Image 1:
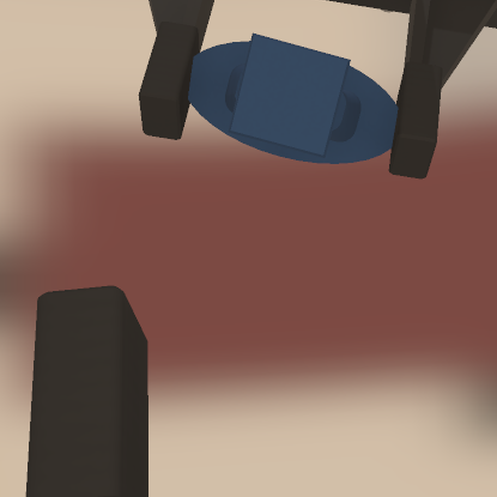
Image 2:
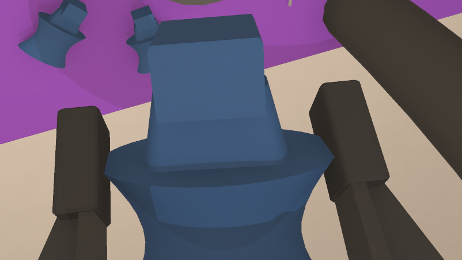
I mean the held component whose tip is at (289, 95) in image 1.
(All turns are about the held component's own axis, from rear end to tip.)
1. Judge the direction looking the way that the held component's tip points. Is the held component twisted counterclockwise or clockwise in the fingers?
Counterclockwise
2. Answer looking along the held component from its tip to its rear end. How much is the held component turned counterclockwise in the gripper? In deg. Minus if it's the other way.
-6
